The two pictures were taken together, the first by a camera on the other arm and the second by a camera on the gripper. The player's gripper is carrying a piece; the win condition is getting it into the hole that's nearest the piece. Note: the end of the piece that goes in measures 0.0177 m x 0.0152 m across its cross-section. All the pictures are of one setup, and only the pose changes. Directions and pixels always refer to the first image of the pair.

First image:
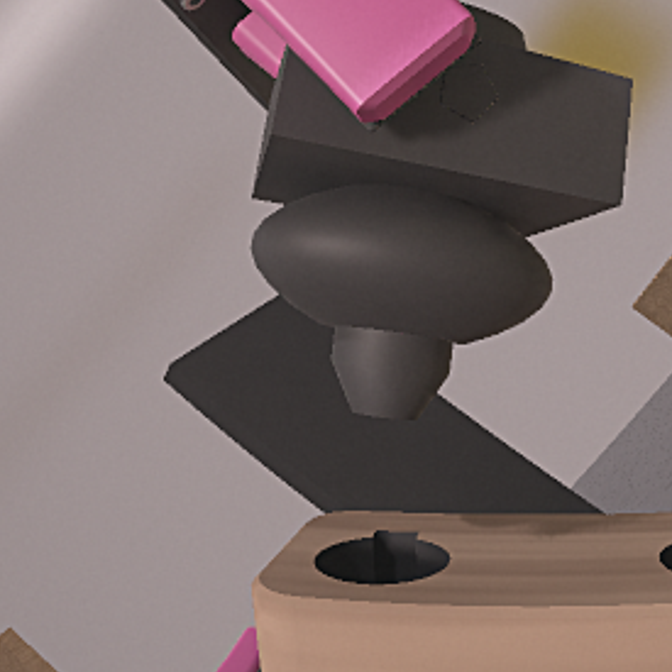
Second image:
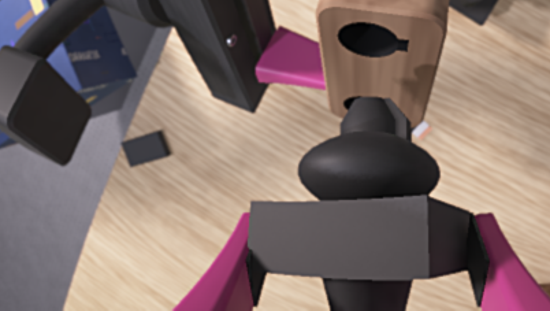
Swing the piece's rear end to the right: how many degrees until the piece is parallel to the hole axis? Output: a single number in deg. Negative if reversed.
-8

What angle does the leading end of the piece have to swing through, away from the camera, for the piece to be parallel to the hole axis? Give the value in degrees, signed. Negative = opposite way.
8

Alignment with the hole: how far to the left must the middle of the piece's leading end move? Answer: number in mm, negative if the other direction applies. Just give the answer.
1.2

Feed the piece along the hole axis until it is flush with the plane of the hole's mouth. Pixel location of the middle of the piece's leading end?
(390, 549)

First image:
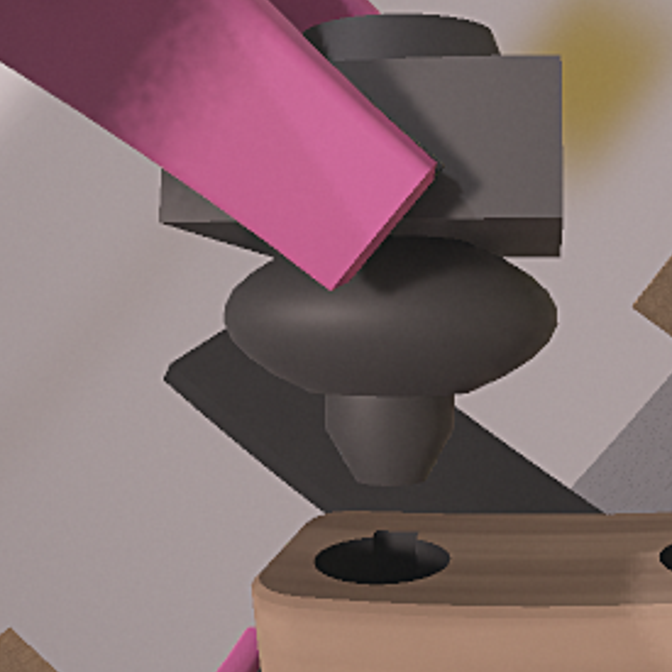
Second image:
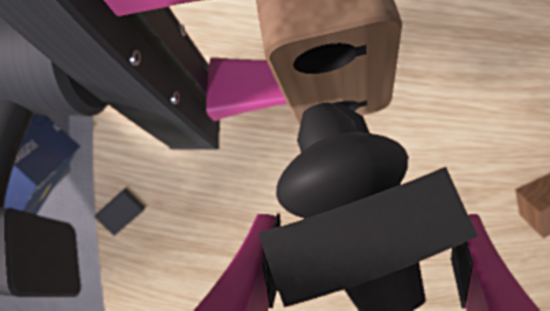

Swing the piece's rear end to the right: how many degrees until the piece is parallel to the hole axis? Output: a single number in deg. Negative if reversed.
-1

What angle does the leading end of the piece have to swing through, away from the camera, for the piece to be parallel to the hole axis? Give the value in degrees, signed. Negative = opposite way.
6

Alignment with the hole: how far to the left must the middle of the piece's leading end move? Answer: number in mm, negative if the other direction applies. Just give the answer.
1.6

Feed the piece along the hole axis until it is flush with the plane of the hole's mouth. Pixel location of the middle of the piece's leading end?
(395, 574)

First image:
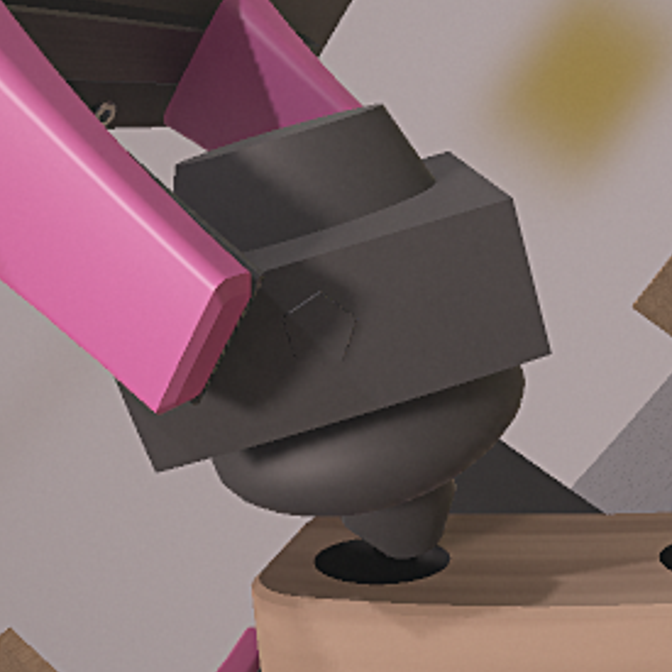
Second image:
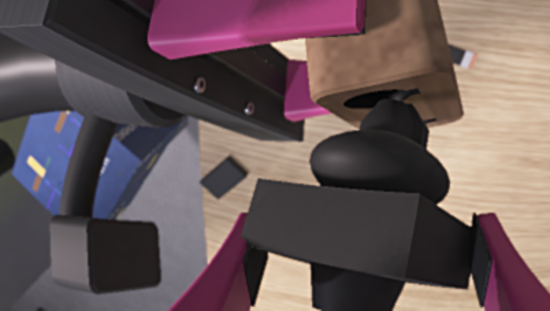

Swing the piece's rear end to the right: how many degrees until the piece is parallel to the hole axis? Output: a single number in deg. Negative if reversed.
16

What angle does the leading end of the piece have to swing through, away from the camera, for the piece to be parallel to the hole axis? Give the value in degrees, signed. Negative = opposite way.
-15

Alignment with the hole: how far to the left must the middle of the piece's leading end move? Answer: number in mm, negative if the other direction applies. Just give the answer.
4.1

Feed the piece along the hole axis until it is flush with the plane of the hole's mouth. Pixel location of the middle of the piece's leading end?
(413, 550)

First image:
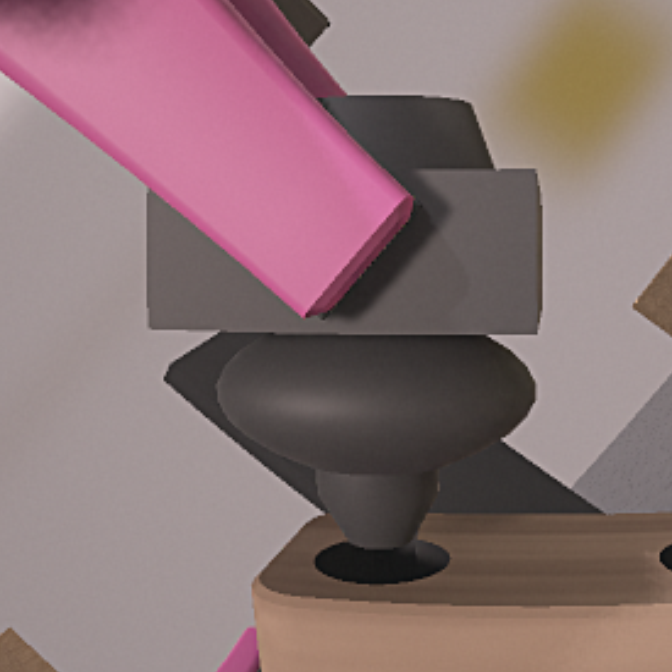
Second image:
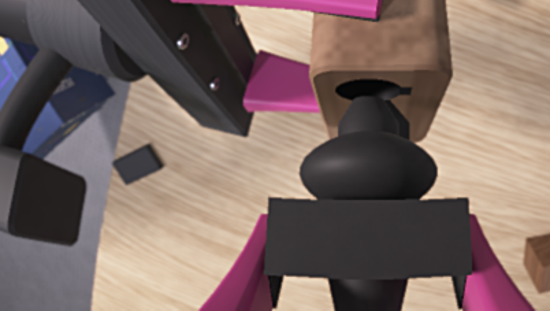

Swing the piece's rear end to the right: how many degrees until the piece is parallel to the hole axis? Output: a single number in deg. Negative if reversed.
0

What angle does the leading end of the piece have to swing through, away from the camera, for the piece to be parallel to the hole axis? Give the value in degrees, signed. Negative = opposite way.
0

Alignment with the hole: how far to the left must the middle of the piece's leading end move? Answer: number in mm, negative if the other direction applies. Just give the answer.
0.0

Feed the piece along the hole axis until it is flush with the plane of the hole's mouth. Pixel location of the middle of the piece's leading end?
(382, 559)

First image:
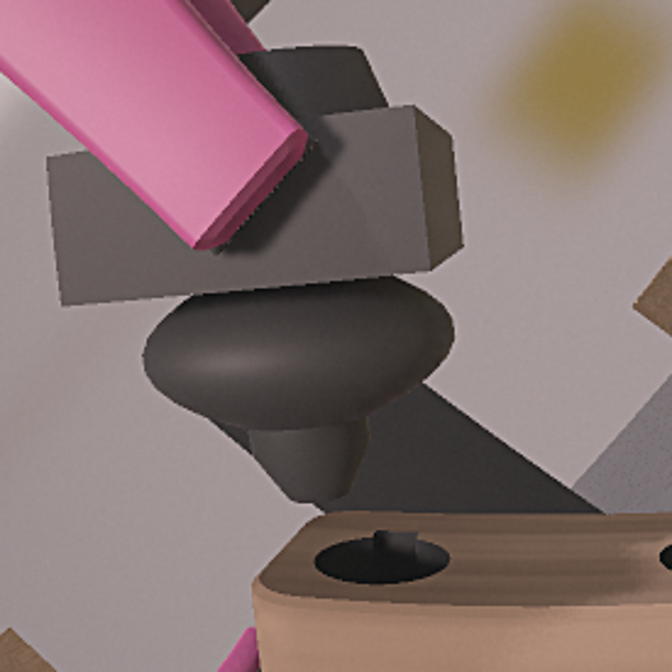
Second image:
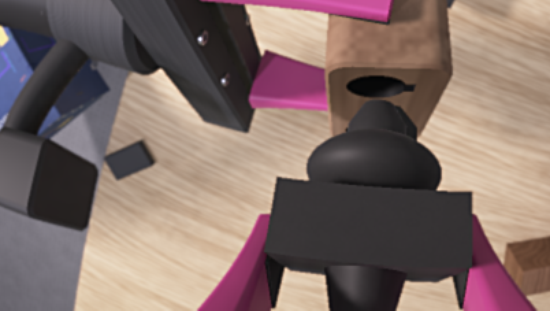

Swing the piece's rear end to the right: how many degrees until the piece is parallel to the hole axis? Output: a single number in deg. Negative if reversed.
6

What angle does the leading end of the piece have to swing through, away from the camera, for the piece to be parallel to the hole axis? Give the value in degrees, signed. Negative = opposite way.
-2

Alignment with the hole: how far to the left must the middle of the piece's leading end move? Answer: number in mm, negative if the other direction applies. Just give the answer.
-7.4

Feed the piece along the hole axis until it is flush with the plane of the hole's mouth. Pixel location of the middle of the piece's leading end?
(323, 554)

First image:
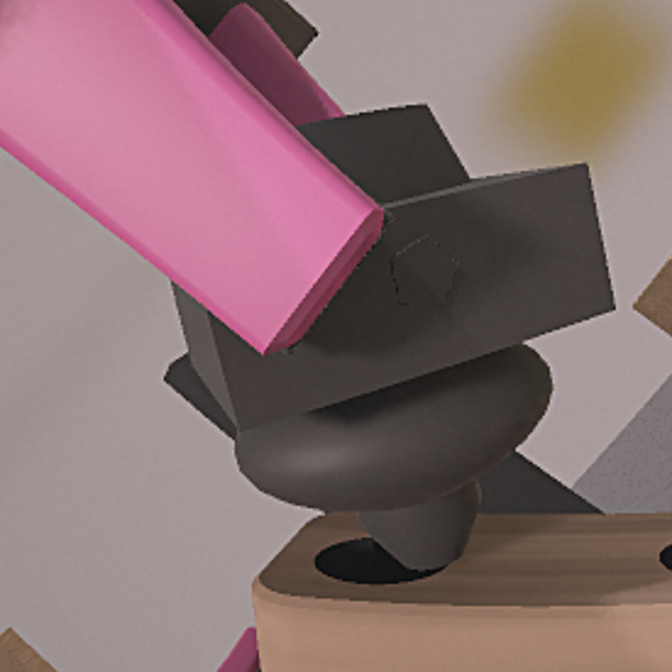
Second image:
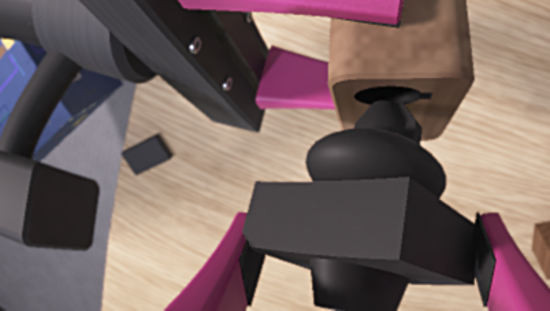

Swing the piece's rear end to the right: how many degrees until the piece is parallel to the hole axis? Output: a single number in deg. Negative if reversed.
12

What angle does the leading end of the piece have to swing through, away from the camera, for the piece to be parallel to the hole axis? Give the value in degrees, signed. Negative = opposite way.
-6

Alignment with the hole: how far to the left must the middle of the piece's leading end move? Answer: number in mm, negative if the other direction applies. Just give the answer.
6.5

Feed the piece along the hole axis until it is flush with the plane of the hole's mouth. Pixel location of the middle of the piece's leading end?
(434, 561)
